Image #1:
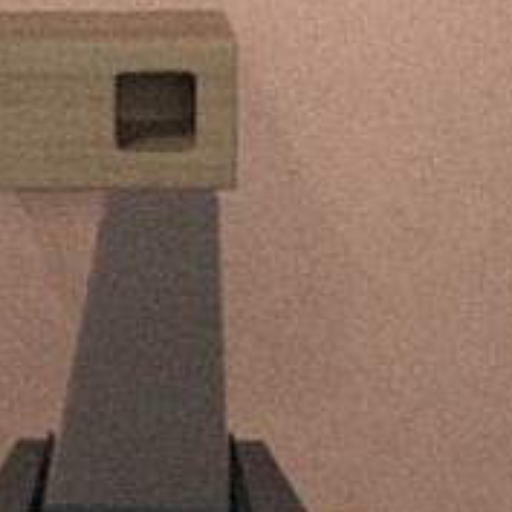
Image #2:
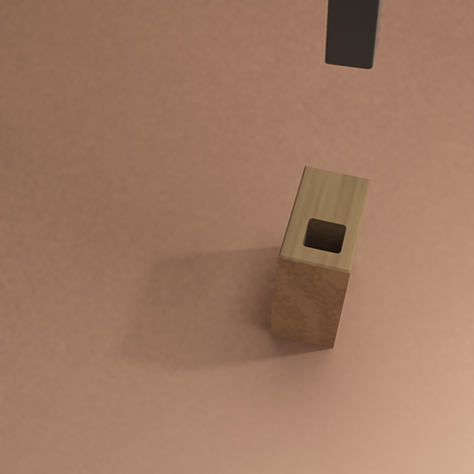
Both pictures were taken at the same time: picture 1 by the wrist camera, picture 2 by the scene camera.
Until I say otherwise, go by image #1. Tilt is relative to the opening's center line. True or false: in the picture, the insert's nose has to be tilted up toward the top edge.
False

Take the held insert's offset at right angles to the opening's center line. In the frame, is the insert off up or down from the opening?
down

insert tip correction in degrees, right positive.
-2

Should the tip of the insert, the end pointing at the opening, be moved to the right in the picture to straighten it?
No
